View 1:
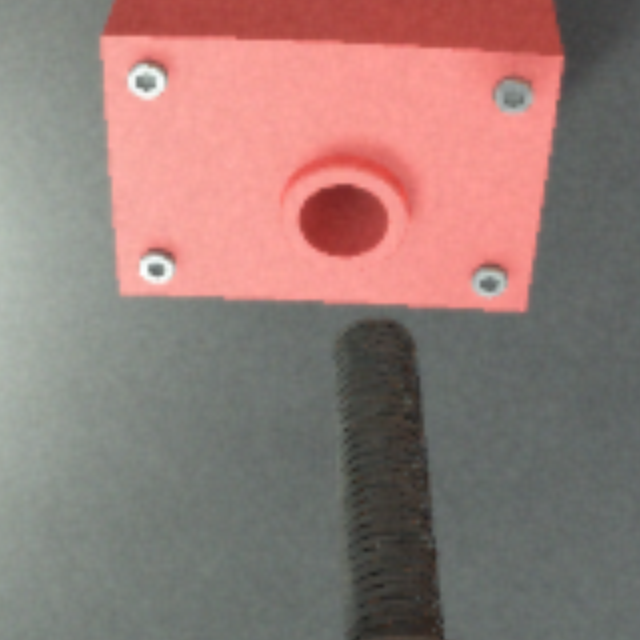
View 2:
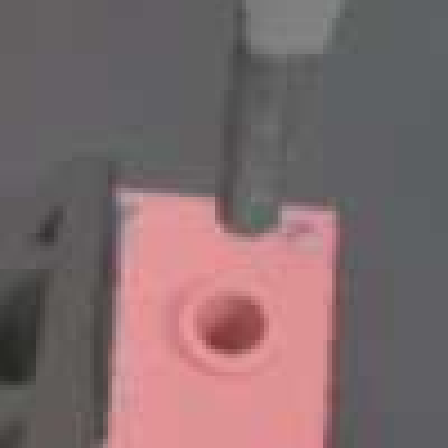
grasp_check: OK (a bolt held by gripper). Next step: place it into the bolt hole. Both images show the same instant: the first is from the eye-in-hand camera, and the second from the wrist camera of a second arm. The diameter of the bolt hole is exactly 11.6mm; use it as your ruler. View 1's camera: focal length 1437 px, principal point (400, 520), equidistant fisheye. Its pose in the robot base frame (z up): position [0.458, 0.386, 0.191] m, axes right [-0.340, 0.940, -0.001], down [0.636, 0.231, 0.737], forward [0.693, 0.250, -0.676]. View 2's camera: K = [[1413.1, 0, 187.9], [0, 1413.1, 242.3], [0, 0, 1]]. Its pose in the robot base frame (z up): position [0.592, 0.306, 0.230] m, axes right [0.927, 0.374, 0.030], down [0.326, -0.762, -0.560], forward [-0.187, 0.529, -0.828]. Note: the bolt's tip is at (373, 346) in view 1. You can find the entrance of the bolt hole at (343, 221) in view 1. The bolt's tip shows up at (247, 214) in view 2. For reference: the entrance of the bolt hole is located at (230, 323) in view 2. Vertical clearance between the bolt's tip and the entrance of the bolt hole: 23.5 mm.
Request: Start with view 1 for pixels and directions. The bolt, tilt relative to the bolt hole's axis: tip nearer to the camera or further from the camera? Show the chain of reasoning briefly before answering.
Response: Tip at (373, 346)
30 mm back along its center line: (387, 546)
If it were straight, that would be at (369, 541)
The difference has a component of 5.8 px further from the camera
At about 6.57 px/mm, that's 5.8 / 6.57 = 0.9 mm
Its tail end leans asin(0.9 / 30) = 2° that way, so its tip points nearer to the camera
Answer: nearer
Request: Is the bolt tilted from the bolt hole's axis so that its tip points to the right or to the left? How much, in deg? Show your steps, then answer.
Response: Tip at (373, 346)
30 mm back along its center line: (387, 546)
If it were straight, that would be at (369, 541)
The difference has a component of 18.2 px to the right
At about 9.89 px/mm, that's 18.2 / 9.89 = 1.8 mm
Its tail end leans asin(1.8 / 30) = 3° that way, so its tip points to the left
Answer: left, 3°
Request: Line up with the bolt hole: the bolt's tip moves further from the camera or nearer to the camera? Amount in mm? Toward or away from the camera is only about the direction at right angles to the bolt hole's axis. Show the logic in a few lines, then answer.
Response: View 1: tip at (373, 346), bolt hole at (343, 221)
View 2: tip at (247, 214), bolt hole at (230, 323)
Let g be the gap along the axis, d the offset away from view 1's camera, and s the offset to the right in view 1
s ≈ 4.2 mm
In view 1 it looks 14.3 mm out along the axis: 0.58 g + 0.81 d - 0.02 s = 14.3
In view 2 it looks 0.7 mm across the axis (right is positive): 1.0 d - 0.02 s = 0.7
Solving: g = 23.7 mm, d = 0.8 mm
Answer: nearer, 0.8 mm
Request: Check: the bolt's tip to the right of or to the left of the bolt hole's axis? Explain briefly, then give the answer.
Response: Tip at (373, 346), bolt hole at (343, 221)
Gap along the axis ≈ 23.5 mm
Pushed straight in, it lands at (376, 227)
Its miss has a component of 33.0 px to the right
Scale that way ≈ 7.84 px/mm
Offset = 33.0 / 7.84 = 4.2 mm
Answer: right
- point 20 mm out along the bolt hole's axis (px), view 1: (338, 320)
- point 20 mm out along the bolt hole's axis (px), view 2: (238, 251)
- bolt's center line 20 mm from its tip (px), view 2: (262, 119)
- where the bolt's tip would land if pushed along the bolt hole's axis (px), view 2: (237, 300)
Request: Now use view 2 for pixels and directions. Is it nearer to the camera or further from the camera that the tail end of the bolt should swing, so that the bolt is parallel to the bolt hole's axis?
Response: nearer
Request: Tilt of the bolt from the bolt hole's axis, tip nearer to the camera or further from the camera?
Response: nearer
